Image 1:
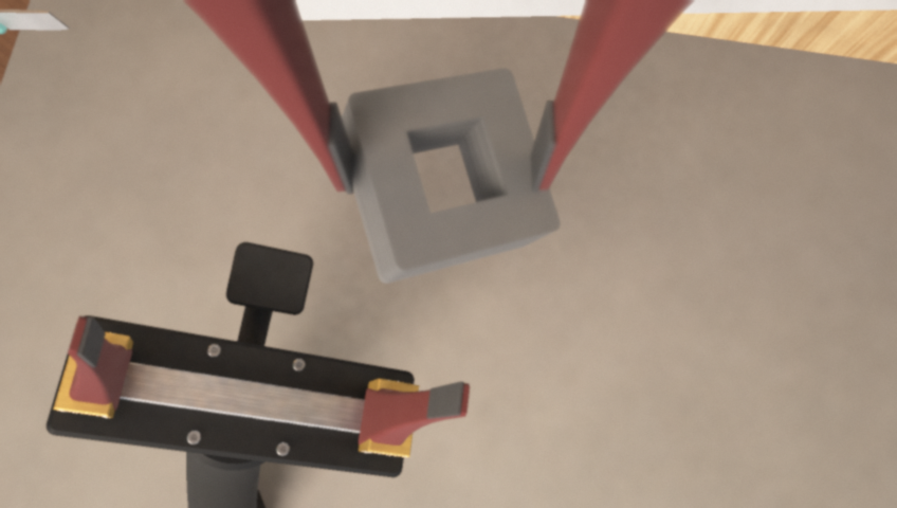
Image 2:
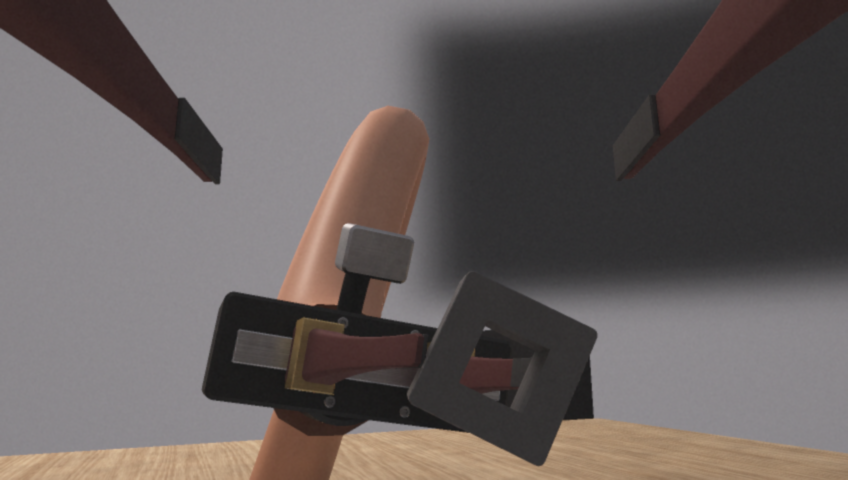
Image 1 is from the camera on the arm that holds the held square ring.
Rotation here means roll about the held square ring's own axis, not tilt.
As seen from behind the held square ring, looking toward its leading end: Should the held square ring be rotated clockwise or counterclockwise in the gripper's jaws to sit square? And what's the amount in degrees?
17° clockwise
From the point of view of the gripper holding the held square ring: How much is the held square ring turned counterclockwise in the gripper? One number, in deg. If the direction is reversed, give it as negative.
17
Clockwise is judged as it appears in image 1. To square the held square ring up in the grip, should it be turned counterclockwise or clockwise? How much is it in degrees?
17° clockwise
